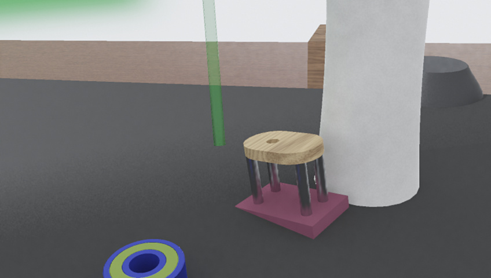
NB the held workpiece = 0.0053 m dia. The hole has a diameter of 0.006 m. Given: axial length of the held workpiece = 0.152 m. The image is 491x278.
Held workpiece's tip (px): (219, 144)
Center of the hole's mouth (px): (272, 141)
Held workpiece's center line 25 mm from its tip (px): (215, 89)
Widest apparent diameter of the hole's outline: 13 px
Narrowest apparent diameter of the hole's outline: 4 px
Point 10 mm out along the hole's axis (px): (269, 120)
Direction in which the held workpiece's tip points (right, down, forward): [0.07, 0.99, 0.15]
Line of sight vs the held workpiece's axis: 81°
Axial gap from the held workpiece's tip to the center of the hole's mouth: 2.9 mm
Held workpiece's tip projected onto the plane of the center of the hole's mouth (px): (220, 151)
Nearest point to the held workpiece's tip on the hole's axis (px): (271, 135)
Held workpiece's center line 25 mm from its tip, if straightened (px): (209, 90)
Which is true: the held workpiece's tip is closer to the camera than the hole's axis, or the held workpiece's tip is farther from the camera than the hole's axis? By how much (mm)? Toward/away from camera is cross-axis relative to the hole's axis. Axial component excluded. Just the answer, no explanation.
1.8 mm closer
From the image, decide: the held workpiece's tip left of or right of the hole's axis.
Left
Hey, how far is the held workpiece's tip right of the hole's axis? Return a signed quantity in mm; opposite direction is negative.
-23.9
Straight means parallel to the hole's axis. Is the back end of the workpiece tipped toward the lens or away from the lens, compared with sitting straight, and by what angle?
Away from the lens, 9°
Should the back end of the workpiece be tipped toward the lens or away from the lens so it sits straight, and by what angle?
Toward the lens, 9°
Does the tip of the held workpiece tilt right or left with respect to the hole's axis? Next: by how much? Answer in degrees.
5° left
